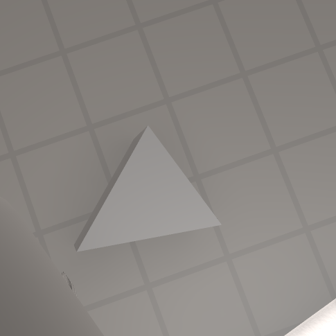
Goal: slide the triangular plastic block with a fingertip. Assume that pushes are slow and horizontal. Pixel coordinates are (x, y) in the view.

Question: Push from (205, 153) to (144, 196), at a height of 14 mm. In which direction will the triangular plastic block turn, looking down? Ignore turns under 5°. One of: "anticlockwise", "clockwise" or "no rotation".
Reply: no rotation
